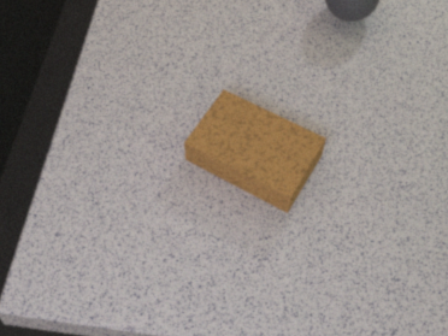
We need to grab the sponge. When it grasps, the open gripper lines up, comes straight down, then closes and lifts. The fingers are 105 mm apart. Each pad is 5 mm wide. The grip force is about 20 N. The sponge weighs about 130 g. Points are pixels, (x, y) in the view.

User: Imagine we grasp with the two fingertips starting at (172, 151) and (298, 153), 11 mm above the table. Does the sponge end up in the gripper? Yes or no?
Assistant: No
